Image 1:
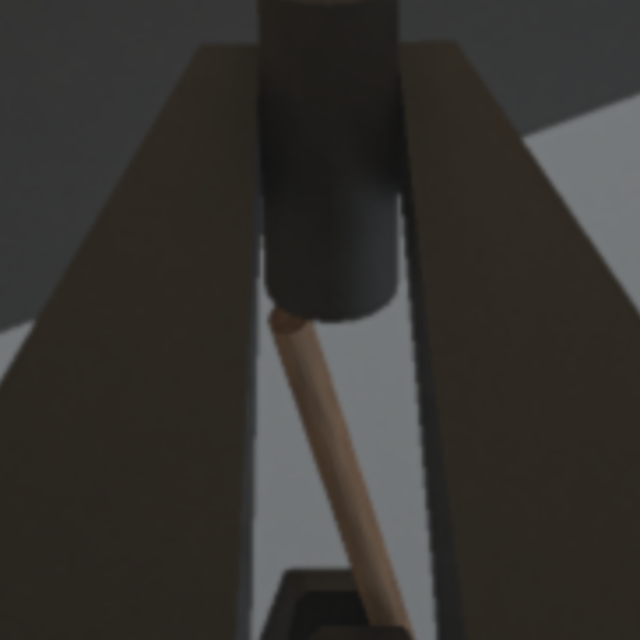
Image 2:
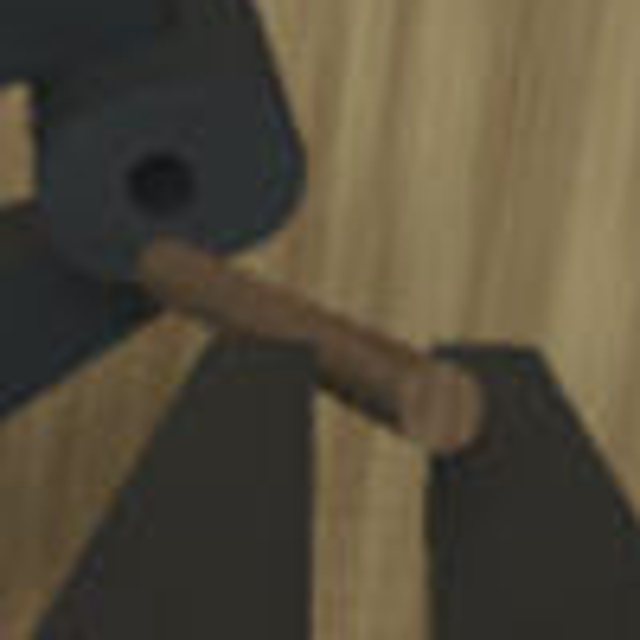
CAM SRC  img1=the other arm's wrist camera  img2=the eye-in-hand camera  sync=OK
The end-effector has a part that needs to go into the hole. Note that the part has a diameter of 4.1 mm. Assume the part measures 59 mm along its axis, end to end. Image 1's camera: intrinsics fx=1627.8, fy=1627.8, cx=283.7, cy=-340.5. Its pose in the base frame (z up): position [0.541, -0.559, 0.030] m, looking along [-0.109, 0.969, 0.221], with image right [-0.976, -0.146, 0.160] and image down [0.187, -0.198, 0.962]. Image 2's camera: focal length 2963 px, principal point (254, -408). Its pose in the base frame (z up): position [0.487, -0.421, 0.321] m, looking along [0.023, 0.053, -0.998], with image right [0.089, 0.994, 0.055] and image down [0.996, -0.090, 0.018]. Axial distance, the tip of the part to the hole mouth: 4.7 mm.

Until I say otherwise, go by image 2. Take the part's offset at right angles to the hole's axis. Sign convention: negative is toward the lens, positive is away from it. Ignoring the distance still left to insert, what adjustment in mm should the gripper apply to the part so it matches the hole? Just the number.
-4.1
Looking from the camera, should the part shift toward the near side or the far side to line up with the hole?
Near side
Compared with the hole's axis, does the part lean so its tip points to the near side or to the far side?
Far side
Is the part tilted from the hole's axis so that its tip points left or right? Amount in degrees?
Left, 11°
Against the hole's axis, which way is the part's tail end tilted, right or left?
Right
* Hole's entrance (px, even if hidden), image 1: (329, 267)
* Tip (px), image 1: (288, 316)
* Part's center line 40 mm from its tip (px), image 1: (376, 582)
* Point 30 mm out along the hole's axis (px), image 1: (333, 533)
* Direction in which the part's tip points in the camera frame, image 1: [-0.23, -0.88, -0.42]
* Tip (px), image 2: (168, 270)
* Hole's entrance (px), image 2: (161, 186)
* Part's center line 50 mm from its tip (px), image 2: (383, 379)
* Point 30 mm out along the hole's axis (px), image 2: (194, 369)
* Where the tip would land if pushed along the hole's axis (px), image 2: (163, 244)
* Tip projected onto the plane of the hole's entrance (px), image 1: (287, 273)
